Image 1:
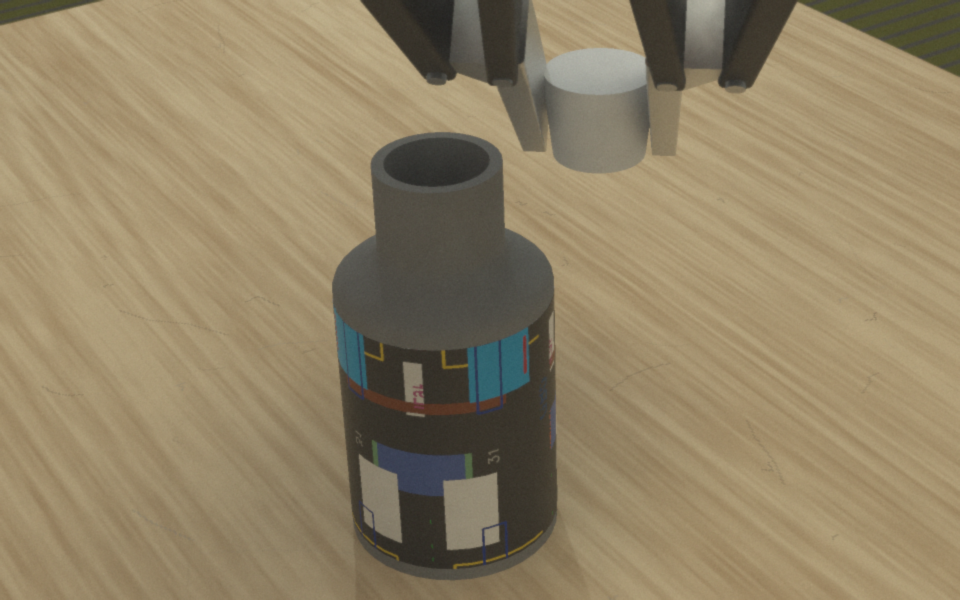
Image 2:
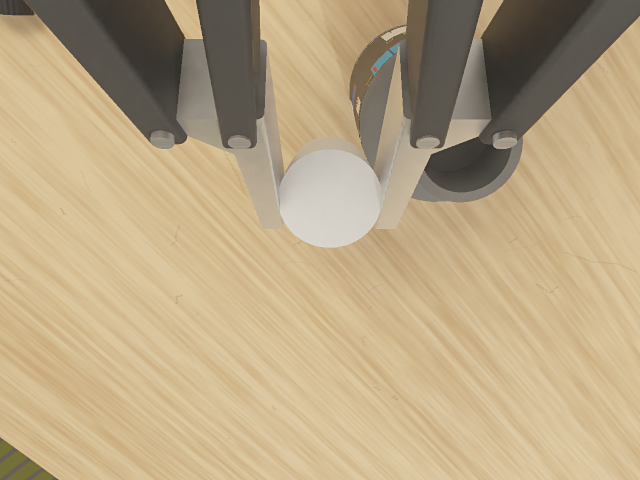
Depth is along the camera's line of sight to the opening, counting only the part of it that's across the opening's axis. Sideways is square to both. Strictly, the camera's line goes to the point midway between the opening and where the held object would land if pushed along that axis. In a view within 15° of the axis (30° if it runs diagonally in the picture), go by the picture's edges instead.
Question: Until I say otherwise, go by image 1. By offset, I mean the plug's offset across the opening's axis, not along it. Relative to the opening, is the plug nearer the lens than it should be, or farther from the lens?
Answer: Farther
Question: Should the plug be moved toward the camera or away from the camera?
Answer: toward the camera
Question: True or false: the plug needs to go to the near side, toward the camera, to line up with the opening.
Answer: True
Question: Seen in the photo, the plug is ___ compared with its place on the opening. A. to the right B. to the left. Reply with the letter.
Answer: A
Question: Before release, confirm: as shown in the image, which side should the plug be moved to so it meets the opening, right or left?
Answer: Left
